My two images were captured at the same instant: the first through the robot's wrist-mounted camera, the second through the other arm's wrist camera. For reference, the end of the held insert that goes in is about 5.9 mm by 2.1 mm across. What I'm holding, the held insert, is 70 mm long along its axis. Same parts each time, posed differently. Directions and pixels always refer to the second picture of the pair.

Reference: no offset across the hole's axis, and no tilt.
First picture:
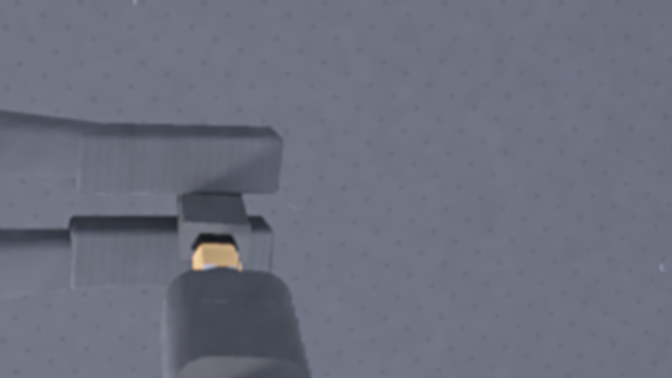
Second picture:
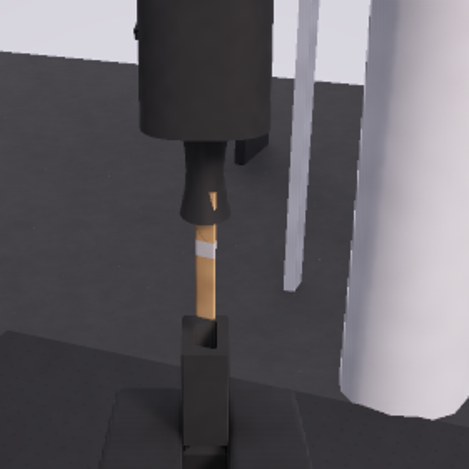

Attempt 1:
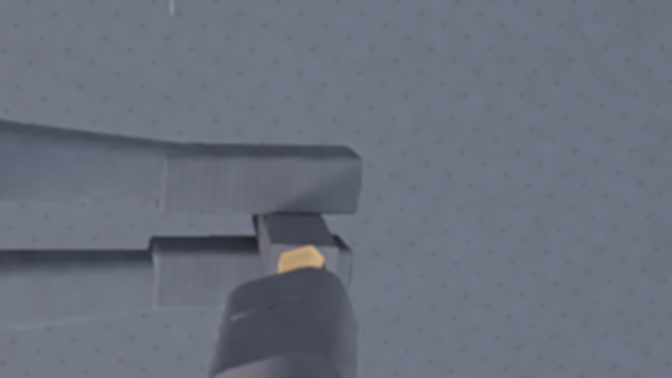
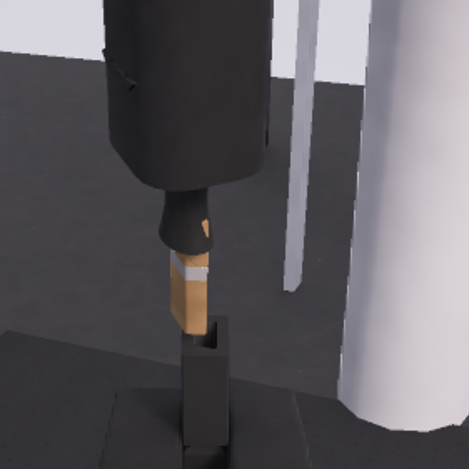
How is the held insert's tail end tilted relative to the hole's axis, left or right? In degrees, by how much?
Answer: 0 degrees

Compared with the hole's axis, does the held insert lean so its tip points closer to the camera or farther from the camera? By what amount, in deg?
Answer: 10 degrees farther

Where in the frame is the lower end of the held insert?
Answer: (187, 321)

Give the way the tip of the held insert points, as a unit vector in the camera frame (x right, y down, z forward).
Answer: [-0.01, 0.72, 0.69]
